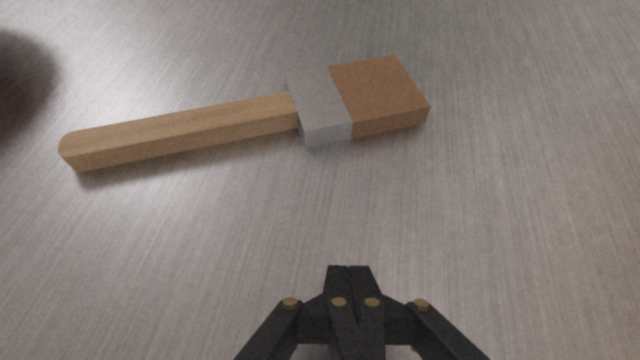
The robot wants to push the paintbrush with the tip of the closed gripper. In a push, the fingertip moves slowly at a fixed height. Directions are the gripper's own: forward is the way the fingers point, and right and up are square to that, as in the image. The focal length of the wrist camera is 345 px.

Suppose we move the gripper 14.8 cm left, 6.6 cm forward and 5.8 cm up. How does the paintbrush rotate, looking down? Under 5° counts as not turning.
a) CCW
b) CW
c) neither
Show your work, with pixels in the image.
The push goes from (348, 276) to (75, 119).
In the image, it goes mostly left.
The center of mass is at (289, 110).
The push's line passes below the center of mass.
Pushing left, below the center of mass, turns it clockwise.
Answer: b

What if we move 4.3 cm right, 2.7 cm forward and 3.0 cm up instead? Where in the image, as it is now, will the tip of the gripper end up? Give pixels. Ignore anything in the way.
(438, 187)

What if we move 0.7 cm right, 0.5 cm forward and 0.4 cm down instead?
(363, 278)

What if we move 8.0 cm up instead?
(353, 66)
